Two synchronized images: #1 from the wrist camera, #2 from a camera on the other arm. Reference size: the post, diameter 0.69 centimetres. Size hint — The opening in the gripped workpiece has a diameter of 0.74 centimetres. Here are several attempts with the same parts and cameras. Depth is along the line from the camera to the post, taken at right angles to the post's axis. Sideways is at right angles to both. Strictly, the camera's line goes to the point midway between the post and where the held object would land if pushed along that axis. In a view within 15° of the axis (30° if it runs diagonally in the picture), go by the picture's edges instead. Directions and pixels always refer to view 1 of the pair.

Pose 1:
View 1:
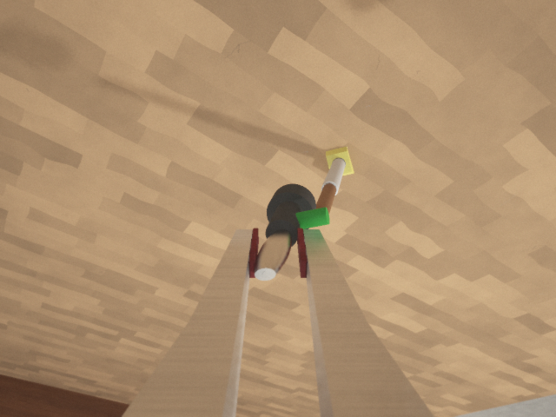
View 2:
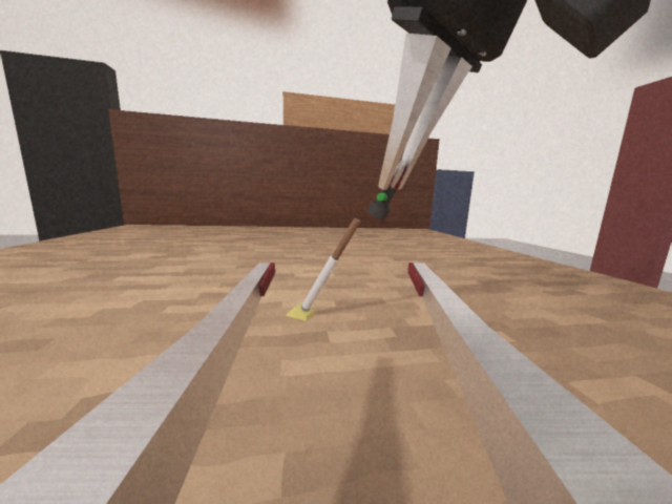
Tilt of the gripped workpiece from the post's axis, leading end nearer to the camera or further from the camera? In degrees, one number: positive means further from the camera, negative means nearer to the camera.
-4
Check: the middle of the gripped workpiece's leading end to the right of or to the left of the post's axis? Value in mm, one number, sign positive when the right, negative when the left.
-11.4

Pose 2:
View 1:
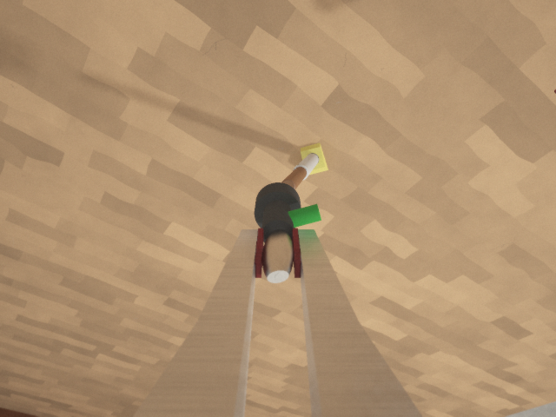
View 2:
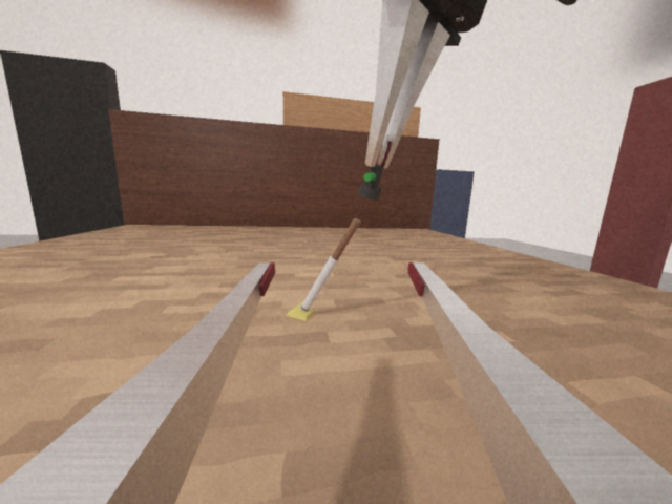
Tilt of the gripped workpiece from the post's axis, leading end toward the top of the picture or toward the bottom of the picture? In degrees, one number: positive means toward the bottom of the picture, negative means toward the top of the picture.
-10
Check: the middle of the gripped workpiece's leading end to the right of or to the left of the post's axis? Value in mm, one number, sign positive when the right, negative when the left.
-0.1

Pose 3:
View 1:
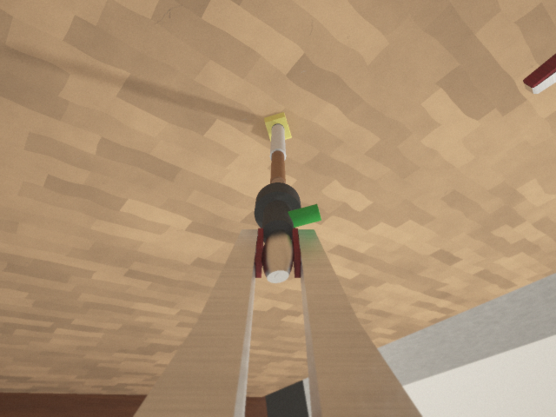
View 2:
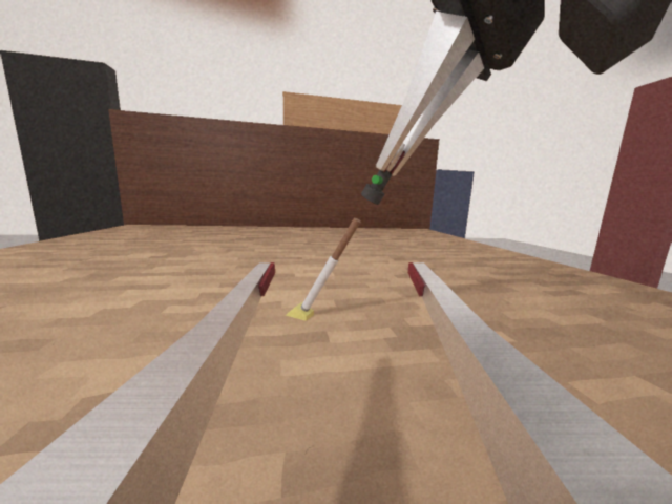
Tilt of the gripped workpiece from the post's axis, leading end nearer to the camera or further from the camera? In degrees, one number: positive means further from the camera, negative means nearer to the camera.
0
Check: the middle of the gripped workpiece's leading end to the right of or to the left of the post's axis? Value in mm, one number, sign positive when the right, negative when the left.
0.0

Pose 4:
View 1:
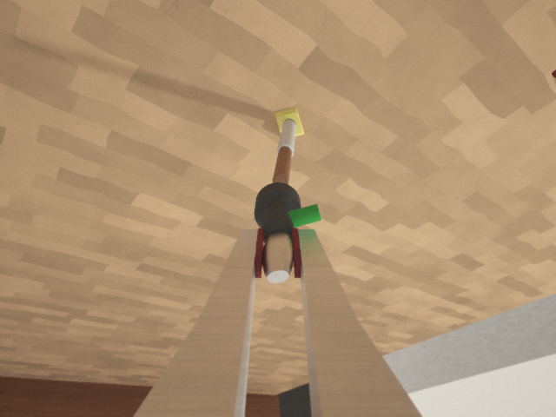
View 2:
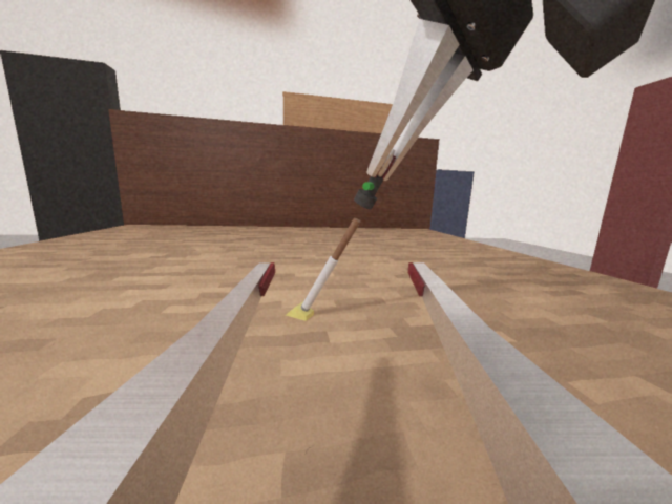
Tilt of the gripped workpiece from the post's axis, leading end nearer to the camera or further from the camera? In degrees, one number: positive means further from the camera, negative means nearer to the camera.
+1
